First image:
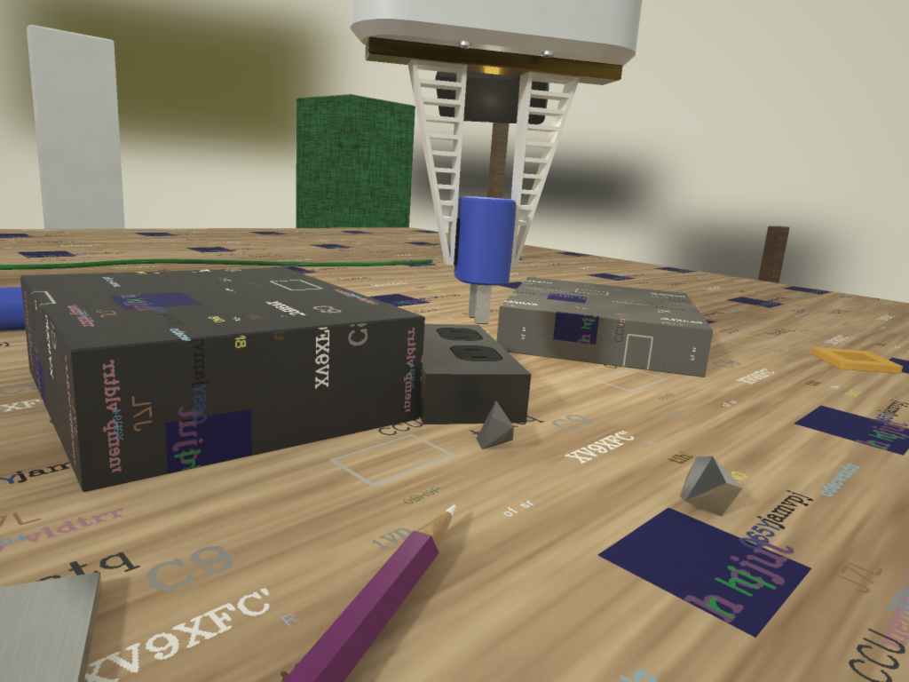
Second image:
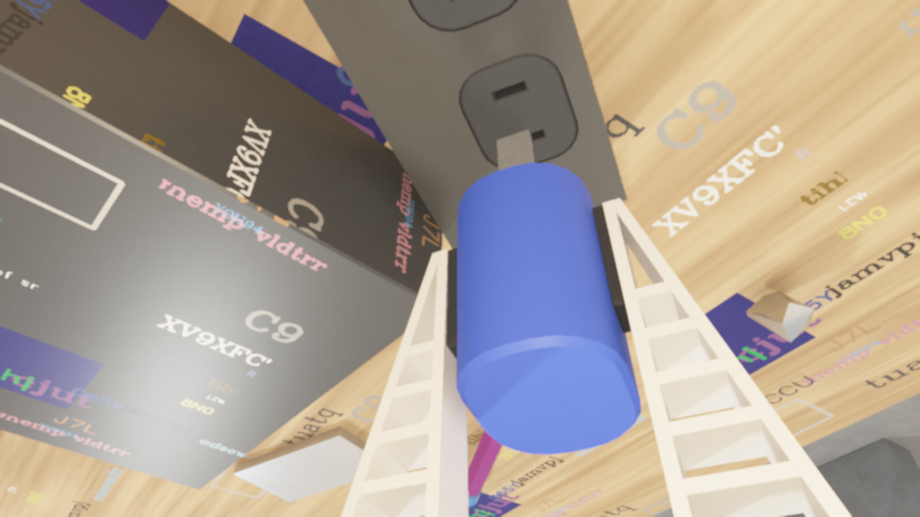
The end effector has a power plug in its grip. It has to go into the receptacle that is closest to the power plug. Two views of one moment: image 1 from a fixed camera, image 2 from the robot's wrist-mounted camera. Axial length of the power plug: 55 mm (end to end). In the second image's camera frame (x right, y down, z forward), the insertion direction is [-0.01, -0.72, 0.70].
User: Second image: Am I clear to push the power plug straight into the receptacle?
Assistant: Yes. It's lined up and straight, so guide it straight in.
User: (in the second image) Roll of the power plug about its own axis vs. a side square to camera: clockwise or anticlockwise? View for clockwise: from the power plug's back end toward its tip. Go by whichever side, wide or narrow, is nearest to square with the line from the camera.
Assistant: Anticlockwise
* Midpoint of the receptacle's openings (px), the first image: (475, 353)
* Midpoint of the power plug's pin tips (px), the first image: (478, 320)
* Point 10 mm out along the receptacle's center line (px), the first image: (477, 332)
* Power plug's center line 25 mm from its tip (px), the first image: (482, 266)
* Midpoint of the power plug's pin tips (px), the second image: (524, 161)
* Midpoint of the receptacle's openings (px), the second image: (519, 116)
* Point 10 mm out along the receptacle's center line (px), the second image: (523, 144)
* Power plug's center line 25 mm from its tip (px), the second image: (534, 252)
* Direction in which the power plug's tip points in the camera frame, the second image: [0.00, -0.72, 0.70]
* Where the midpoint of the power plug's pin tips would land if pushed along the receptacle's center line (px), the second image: (518, 116)
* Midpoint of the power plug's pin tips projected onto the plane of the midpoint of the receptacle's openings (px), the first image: (475, 353)
